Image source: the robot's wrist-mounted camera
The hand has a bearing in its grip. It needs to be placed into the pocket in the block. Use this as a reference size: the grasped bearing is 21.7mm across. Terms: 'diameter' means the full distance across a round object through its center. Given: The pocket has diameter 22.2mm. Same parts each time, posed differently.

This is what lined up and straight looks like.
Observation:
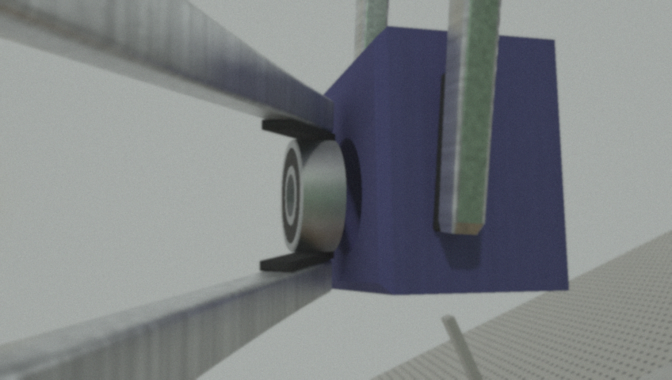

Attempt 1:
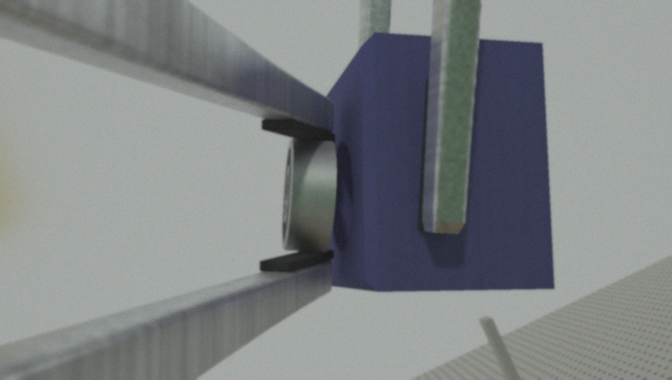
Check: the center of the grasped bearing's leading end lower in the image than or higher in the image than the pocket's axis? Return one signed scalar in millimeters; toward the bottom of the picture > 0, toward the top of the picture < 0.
0.1
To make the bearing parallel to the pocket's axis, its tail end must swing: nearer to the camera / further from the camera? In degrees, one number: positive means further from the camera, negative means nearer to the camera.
-4
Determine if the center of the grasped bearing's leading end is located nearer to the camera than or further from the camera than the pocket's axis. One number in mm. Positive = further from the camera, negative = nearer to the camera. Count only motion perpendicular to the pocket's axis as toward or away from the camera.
-4.8

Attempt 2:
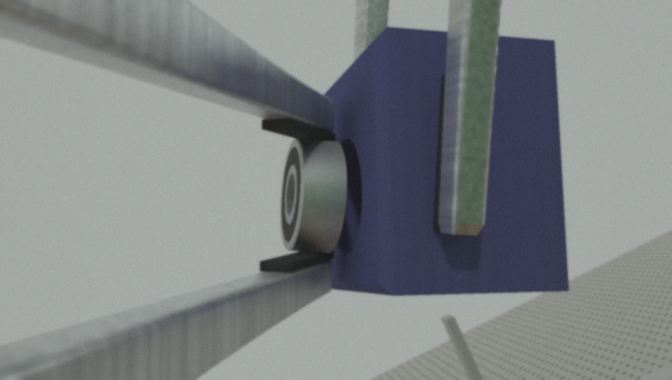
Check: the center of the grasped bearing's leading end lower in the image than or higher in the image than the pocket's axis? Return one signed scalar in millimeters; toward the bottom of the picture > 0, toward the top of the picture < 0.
0.1
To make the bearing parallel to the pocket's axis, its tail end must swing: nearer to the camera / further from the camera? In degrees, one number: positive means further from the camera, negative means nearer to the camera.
0
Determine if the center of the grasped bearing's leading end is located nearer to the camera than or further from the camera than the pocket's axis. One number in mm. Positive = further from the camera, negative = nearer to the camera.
-0.1

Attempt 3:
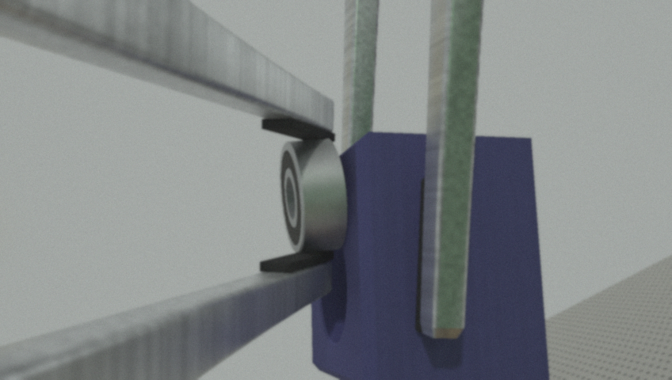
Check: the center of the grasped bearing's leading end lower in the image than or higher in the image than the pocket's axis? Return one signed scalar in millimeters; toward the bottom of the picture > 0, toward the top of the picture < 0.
-18.4
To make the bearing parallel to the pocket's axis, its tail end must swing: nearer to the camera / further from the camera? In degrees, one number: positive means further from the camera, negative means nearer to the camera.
-1
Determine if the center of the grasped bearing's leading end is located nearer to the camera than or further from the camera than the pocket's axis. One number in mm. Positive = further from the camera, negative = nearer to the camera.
-5.3

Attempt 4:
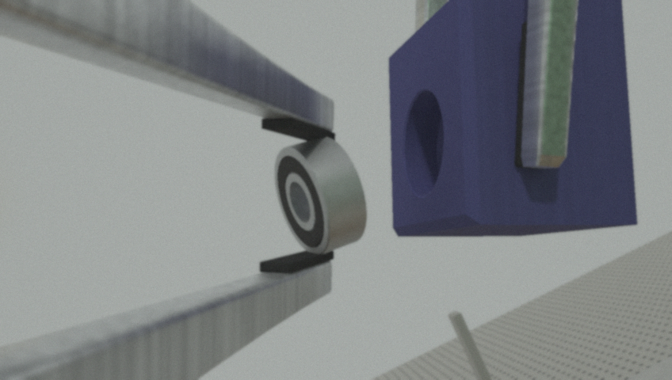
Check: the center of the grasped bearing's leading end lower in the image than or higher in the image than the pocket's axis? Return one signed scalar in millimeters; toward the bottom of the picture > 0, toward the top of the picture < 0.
9.9
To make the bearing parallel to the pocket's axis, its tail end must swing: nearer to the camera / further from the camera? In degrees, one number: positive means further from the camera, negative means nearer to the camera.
14
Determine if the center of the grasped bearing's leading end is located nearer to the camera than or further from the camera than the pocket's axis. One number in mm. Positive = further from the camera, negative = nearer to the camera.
-5.3

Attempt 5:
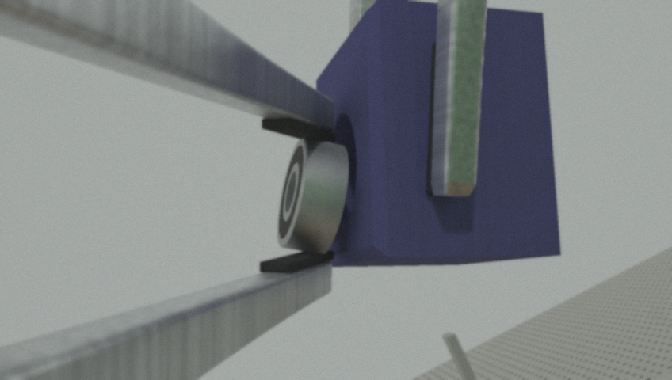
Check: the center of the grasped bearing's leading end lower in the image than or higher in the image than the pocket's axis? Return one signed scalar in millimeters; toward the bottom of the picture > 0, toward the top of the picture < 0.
5.9
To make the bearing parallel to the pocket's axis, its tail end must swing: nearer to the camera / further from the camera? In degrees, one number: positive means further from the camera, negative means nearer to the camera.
-1
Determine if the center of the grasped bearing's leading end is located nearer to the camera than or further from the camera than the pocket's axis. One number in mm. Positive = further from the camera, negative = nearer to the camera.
-2.6
